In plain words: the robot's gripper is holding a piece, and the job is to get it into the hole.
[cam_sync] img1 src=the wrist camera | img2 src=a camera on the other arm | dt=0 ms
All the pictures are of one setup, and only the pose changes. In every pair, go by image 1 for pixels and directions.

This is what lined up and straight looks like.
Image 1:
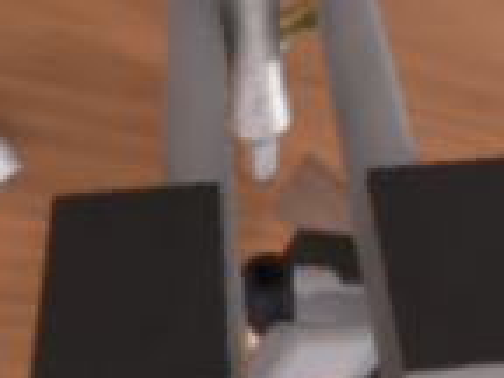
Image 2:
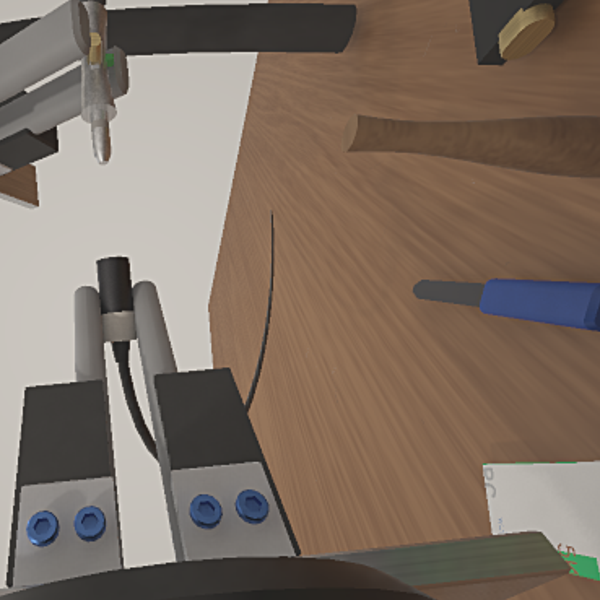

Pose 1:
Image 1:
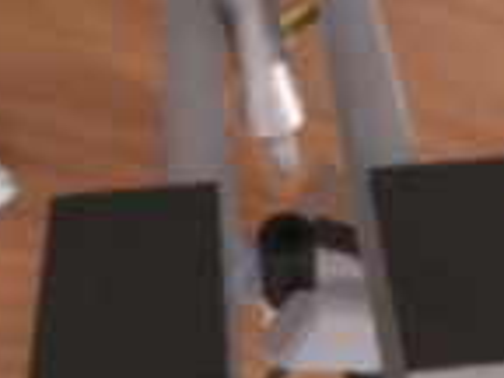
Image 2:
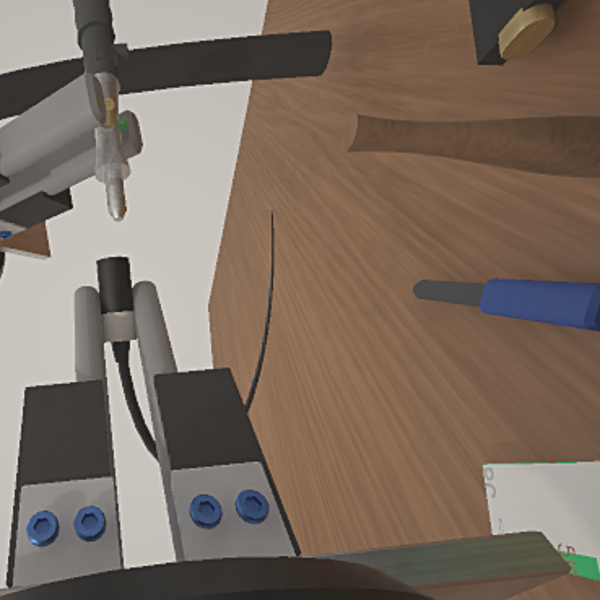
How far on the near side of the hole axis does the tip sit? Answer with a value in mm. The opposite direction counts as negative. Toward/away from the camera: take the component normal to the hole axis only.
-3

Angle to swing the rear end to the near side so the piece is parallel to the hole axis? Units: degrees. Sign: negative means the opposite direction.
-6

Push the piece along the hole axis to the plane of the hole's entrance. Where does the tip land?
(286, 218)

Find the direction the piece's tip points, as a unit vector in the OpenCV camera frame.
[0.15, 0.70, 0.70]

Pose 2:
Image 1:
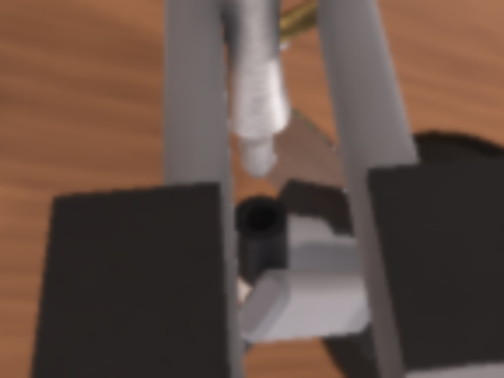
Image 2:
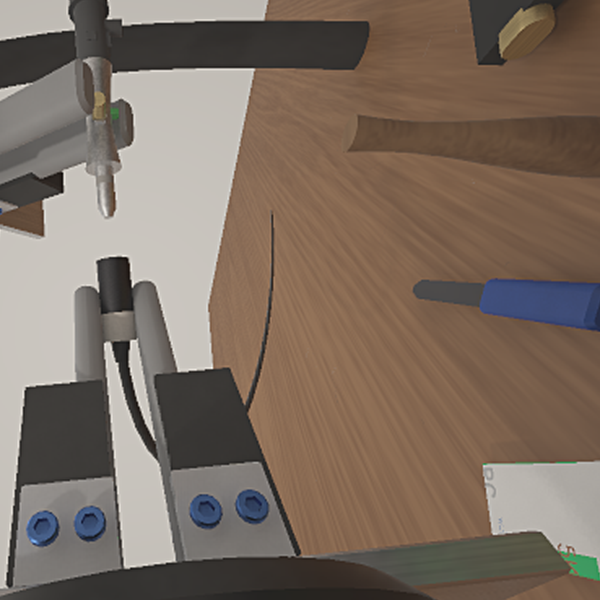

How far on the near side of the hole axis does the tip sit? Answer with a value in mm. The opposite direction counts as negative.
0

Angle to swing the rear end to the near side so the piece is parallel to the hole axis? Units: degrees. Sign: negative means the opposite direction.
0

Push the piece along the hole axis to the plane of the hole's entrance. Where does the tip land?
(260, 217)

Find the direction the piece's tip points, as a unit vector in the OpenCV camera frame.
[0.01, 0.70, 0.72]

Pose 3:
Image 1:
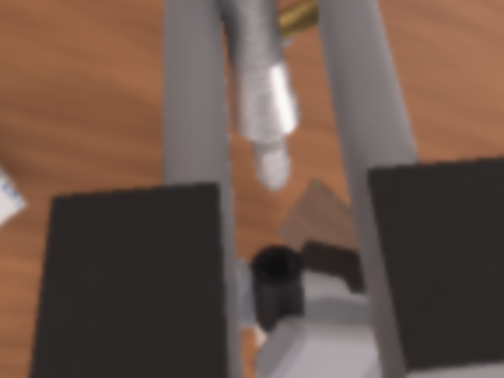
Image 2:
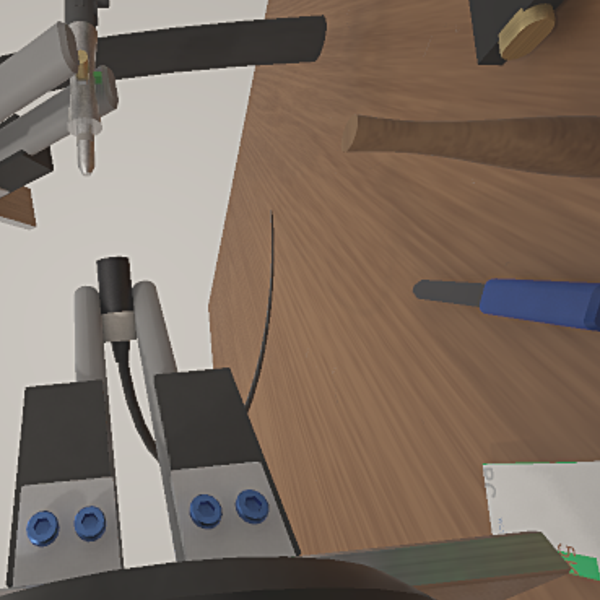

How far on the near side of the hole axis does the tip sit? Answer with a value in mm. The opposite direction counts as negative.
+6

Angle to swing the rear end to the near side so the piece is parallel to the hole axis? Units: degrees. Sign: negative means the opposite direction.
+1

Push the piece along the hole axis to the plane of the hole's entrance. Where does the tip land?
(280, 291)

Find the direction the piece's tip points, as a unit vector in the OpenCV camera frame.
[0.10, 0.78, 0.62]

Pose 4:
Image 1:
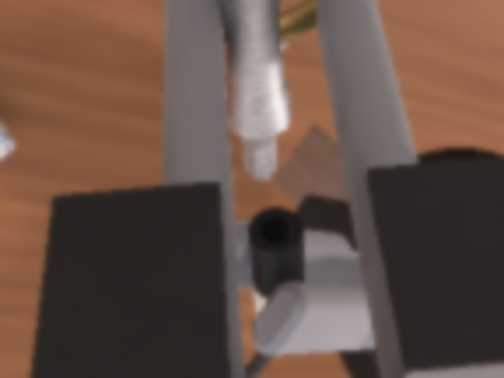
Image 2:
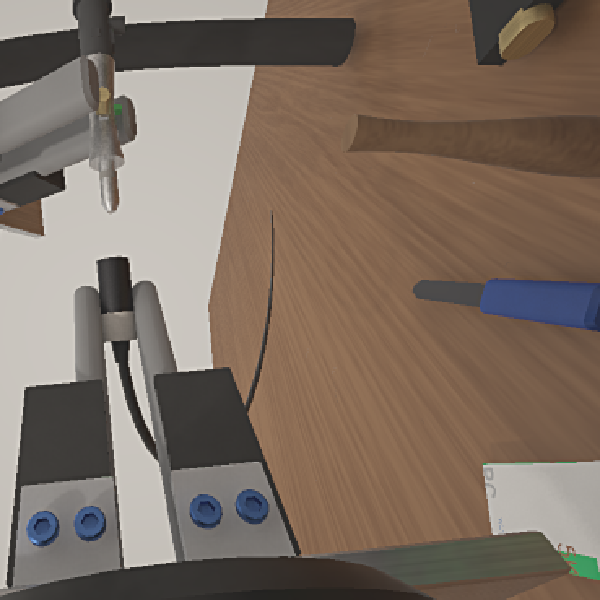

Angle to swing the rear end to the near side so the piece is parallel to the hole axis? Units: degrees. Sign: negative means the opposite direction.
0

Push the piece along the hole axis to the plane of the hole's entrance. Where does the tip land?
(265, 229)

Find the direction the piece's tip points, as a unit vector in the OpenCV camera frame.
[0.03, 0.72, 0.70]

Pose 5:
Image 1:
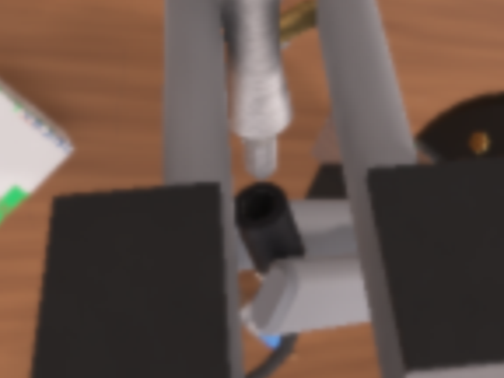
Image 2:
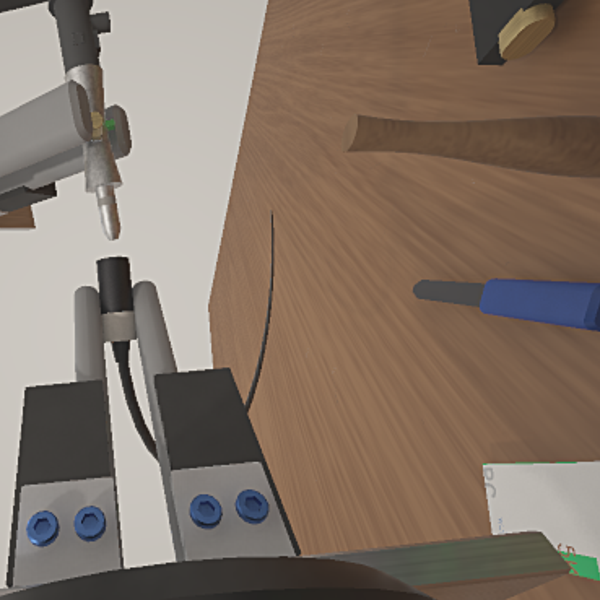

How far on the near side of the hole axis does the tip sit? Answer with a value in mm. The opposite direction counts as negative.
-2

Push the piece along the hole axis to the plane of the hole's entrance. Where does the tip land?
(268, 193)

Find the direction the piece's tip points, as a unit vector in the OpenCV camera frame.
[0.03, 0.71, 0.70]
